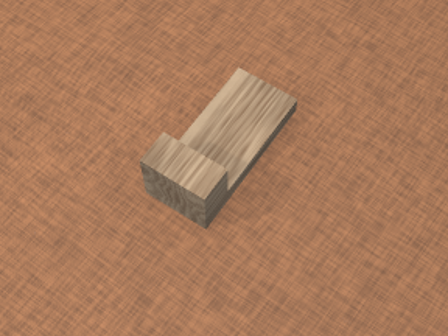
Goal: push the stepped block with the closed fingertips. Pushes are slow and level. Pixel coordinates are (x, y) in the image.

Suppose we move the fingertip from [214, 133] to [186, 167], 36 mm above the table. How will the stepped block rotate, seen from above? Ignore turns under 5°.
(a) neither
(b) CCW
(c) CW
a
